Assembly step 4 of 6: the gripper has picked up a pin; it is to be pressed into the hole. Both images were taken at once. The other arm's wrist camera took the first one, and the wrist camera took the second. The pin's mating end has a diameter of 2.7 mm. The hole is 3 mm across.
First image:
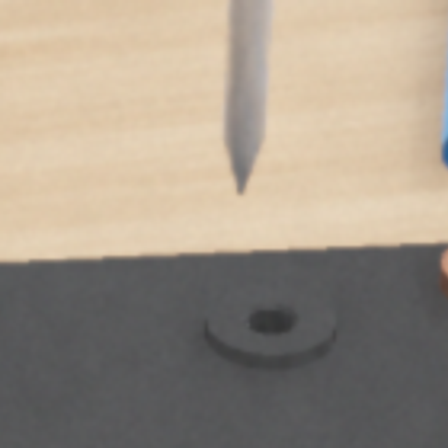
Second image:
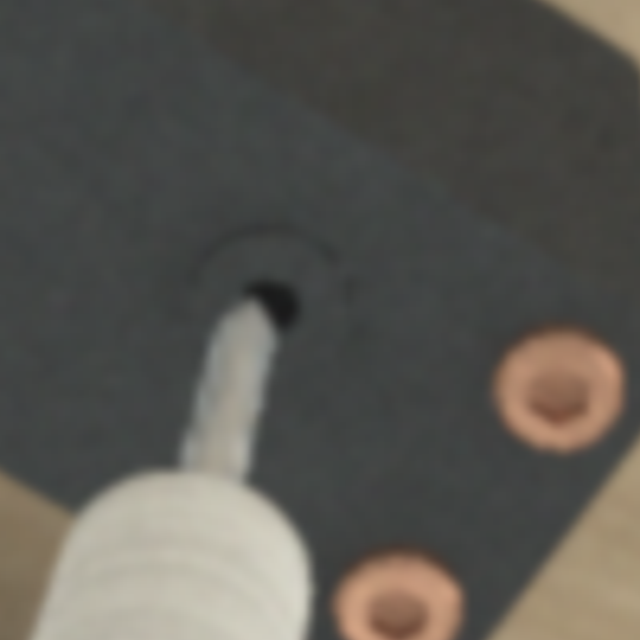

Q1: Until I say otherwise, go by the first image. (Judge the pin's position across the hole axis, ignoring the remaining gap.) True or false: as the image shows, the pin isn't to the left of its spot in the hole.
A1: False
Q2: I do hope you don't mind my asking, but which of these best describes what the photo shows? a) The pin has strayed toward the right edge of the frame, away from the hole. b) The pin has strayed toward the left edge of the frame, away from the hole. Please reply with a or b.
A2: b
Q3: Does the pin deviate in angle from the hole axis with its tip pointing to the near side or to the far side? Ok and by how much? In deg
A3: 0.0 degrees
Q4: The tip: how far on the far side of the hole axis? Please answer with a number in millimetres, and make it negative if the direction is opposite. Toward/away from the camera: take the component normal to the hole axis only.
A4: 2
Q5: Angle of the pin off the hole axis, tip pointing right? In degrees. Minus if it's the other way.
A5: 0.0
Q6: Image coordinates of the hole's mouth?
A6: (270, 318)
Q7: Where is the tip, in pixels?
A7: (240, 193)
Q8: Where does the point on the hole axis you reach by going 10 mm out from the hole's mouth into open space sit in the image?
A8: (279, 178)
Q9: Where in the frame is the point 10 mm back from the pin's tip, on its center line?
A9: (248, 45)
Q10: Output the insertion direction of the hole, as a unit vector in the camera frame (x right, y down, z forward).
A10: [0.03, 0.74, 0.67]
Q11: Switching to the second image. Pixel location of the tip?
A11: (252, 304)
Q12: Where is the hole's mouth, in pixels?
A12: (270, 307)
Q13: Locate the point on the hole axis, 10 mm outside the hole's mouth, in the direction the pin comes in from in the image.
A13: (251, 389)
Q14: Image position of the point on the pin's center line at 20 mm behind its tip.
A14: (206, 493)
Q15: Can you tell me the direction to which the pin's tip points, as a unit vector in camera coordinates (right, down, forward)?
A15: [0.00, -0.34, 0.94]
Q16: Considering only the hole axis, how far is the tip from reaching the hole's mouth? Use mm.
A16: 7 mm
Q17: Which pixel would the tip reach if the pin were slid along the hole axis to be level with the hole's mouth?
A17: (266, 247)
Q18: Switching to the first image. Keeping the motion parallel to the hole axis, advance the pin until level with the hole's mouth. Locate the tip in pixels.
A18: (235, 296)
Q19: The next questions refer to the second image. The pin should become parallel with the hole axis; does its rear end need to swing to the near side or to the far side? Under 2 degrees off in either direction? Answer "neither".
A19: neither
